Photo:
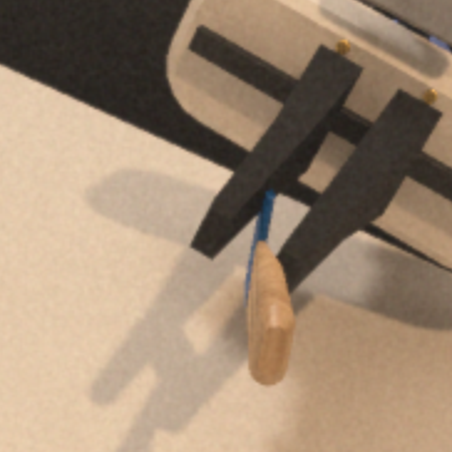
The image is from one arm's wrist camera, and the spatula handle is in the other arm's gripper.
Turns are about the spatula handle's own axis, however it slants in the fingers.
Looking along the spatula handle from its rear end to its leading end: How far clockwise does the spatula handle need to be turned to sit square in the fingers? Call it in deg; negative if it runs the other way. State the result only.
-20
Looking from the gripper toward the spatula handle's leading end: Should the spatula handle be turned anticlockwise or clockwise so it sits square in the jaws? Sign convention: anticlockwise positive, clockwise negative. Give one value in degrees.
20
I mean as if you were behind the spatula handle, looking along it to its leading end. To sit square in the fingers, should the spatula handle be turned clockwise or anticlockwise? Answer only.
anticlockwise
